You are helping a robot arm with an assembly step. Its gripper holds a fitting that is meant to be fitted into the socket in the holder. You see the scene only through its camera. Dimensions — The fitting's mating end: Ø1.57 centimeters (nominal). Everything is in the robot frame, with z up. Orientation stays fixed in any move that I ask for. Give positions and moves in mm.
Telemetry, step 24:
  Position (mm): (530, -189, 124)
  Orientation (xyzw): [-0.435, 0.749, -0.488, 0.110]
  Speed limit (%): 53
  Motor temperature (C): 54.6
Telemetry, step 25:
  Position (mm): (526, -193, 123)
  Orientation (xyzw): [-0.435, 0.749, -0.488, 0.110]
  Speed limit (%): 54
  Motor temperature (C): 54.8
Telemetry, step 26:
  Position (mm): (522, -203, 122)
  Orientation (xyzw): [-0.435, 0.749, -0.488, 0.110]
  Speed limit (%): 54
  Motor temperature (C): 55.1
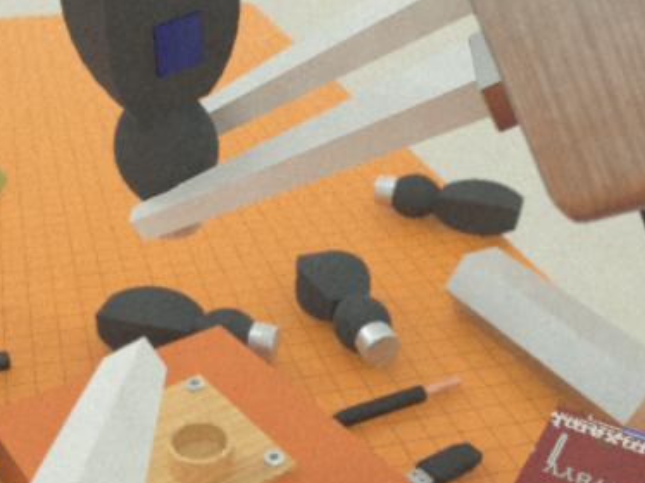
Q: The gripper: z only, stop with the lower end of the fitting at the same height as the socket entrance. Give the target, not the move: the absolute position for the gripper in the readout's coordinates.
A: (522, -203, 50)

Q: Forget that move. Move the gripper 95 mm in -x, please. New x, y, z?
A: (427, -203, 122)

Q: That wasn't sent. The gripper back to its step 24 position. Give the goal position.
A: (530, -189, 124)

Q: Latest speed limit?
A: 54%
